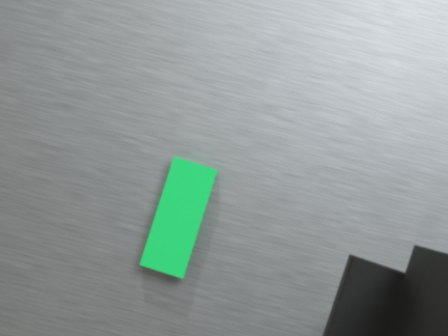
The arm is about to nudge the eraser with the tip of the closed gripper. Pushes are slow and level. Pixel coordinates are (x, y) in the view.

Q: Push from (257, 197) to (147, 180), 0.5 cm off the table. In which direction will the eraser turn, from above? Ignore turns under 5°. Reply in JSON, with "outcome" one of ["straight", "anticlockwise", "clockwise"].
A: {"outcome": "anticlockwise"}
